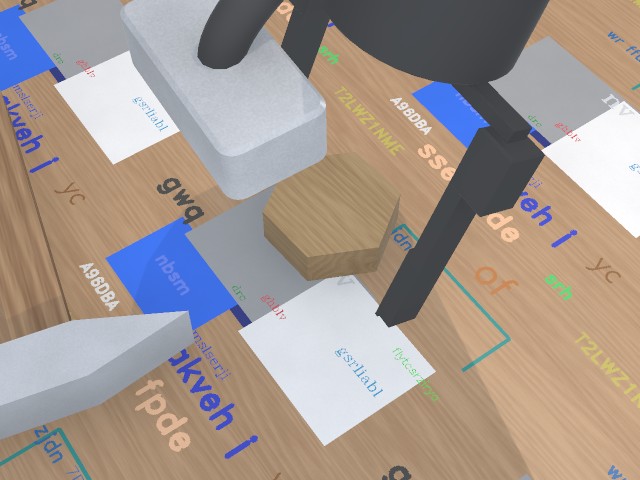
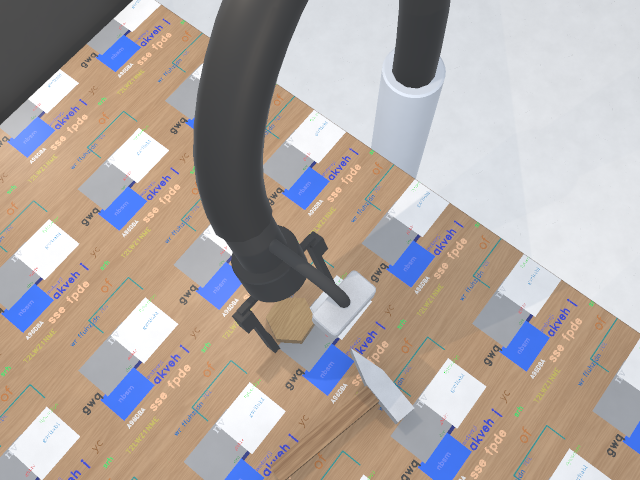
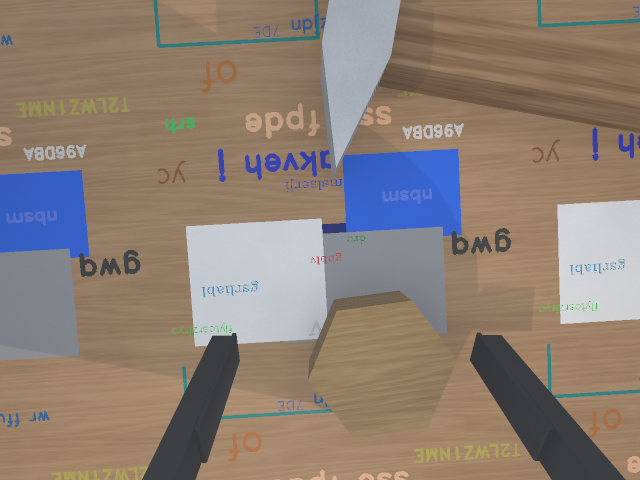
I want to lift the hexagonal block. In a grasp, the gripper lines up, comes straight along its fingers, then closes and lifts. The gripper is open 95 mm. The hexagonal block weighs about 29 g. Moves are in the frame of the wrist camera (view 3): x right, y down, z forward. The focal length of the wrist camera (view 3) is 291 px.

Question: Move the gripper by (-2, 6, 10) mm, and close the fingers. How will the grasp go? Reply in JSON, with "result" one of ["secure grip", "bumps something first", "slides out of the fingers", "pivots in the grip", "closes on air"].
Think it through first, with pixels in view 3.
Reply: Open fingertips: (239, 352) and (455, 351)
Their height above the table: 11 mm
Way in: clear.
The fingers overlap it by 12 mm from their tips.
Width at the pads: 60 mm
Once gripped, the pads press on it head-on.
Weight: about 29 g
Center of mass: (377, 359)
The pads can hold that.
Answer: {"result": "secure grip"}

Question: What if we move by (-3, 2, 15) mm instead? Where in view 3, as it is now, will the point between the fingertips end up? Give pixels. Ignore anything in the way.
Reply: (345, 338)

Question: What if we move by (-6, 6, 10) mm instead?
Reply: (339, 351)

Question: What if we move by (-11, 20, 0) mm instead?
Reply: (329, 396)

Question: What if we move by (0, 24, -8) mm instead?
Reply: (358, 418)
